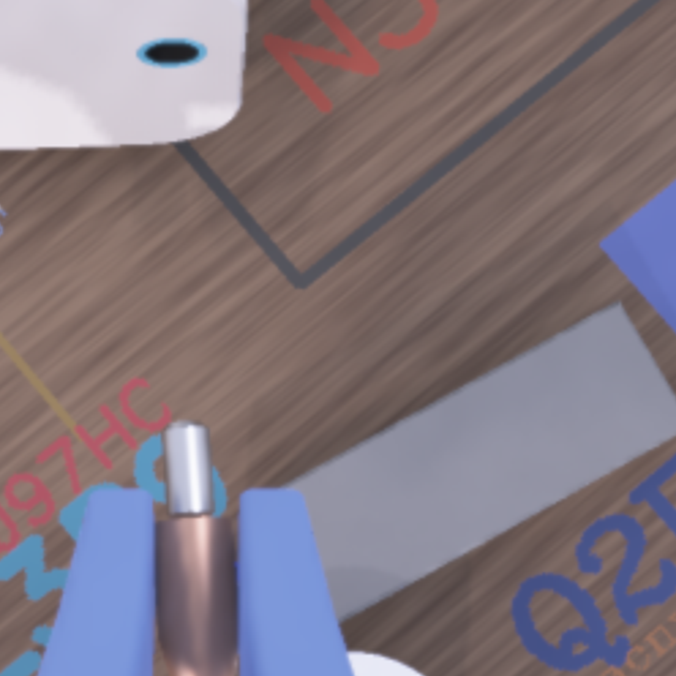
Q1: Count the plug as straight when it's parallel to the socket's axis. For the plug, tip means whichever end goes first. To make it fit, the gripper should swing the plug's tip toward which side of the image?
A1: Right
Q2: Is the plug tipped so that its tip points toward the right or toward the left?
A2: Its tip points toward the left.
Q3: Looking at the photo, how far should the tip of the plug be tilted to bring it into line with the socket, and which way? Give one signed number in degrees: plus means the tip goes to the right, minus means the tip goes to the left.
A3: 2°
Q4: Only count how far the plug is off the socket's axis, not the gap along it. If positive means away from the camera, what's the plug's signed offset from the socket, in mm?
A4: +3 mm
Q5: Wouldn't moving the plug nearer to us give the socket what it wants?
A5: Yes
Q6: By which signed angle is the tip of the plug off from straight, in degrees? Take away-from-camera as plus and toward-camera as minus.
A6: -3°
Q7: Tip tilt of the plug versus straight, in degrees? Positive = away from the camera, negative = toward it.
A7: -3°
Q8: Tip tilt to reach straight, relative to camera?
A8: 3° away from the camera.
